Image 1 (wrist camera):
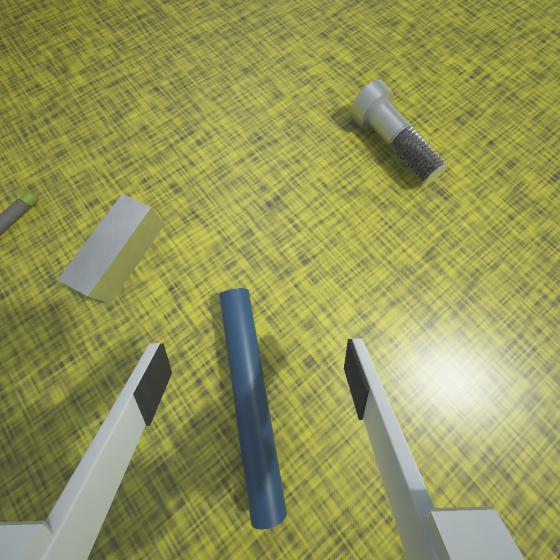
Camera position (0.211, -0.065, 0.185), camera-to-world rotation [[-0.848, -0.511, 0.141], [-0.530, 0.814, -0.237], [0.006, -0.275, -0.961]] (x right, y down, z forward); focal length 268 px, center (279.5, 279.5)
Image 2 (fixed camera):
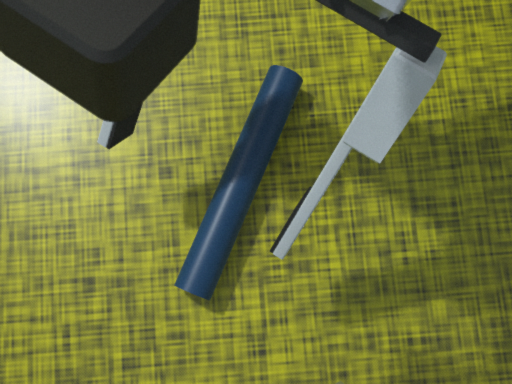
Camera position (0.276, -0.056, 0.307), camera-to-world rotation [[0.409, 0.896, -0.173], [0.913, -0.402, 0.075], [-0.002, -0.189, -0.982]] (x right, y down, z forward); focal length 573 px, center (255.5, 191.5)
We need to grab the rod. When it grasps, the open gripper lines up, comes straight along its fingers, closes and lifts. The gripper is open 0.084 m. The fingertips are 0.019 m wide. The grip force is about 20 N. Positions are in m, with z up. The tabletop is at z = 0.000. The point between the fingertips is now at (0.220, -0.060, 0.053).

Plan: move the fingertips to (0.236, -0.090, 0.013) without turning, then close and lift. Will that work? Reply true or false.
true

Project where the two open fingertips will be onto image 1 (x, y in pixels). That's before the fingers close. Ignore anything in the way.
(201, 303) and (330, 300)

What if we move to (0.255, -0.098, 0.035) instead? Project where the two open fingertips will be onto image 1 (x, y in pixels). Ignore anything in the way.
(173, 268) and (315, 265)

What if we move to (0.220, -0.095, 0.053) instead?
(212, 296) and (378, 293)

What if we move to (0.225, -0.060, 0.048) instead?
(163, 352) and (333, 347)

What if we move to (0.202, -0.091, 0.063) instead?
(233, 319) and (416, 315)

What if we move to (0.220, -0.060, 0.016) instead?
(192, 357) and (330, 354)

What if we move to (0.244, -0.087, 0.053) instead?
(163, 285) and (327, 281)

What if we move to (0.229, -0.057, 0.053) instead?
(148, 354) and (325, 349)

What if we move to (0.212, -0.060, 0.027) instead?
(197, 365) and (345, 361)
